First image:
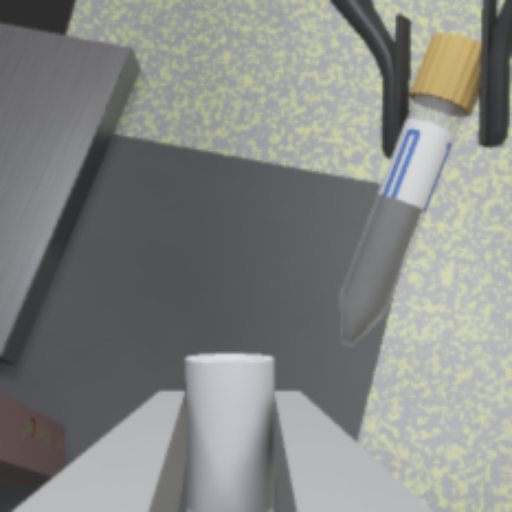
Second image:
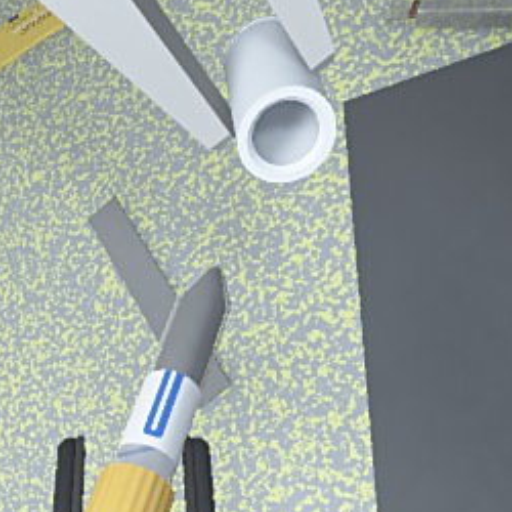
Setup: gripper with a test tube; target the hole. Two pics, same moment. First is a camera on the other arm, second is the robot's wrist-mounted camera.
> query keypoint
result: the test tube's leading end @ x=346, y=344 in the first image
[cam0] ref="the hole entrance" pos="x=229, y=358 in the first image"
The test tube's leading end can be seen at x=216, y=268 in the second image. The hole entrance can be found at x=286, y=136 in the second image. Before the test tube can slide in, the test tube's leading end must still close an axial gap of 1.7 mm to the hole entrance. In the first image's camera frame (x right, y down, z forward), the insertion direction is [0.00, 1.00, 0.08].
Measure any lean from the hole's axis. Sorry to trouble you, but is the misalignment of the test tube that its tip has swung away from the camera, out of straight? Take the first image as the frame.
Yes
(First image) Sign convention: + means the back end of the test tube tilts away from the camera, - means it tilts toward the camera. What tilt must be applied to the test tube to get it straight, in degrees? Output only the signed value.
+4
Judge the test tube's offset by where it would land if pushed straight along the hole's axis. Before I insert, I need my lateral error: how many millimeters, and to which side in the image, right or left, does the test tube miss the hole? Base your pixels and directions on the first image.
26.1 mm, right
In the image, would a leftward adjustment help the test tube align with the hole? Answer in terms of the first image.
Yes
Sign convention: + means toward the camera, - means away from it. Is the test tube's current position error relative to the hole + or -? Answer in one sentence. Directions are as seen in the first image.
The error is -.
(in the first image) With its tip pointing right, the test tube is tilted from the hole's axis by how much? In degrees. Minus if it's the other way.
-20
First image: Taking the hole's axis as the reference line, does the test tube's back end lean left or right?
Right
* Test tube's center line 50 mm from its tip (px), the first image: x=427, y=137
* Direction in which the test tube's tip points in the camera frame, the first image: [-0.34, 0.93, 0.16]
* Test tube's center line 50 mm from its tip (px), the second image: x=149, y=453
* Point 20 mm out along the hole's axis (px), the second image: x=301, y=191
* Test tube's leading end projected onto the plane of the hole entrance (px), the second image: x=216, y=263
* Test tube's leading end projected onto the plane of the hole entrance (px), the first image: x=346, y=352
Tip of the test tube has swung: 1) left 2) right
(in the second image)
2
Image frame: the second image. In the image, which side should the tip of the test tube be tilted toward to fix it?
Left
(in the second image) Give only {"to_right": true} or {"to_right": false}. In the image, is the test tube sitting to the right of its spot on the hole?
{"to_right": false}
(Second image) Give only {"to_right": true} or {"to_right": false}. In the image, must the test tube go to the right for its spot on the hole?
{"to_right": true}
